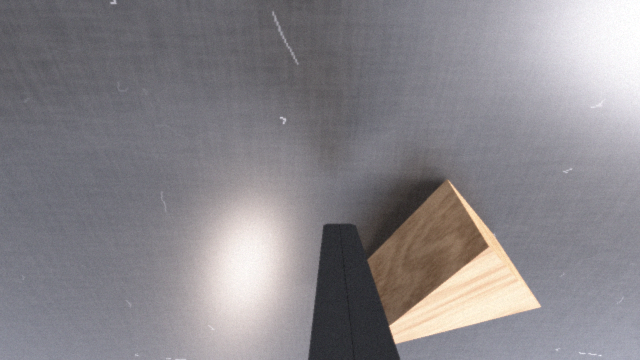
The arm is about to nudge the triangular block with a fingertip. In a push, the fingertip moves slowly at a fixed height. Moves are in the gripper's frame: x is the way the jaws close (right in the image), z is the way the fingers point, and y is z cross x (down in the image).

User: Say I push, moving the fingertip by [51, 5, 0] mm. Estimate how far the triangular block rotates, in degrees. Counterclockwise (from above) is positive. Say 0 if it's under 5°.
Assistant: -32

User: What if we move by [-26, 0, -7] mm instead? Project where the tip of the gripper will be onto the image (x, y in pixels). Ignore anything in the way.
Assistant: [261, 244]
